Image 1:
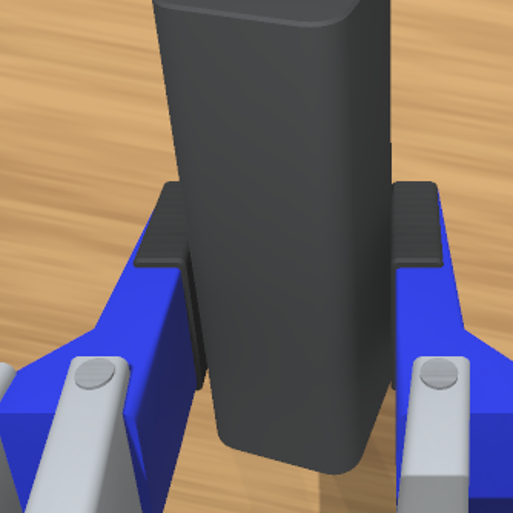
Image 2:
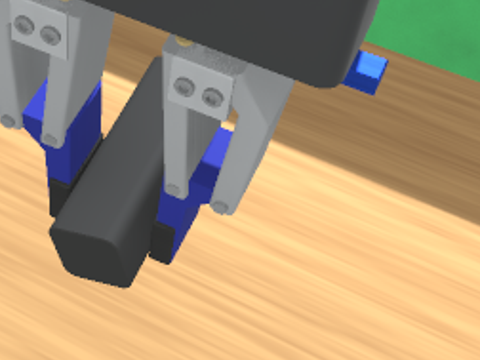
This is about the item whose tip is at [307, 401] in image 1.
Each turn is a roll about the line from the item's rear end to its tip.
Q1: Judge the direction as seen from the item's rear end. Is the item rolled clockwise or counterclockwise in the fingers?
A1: Clockwise
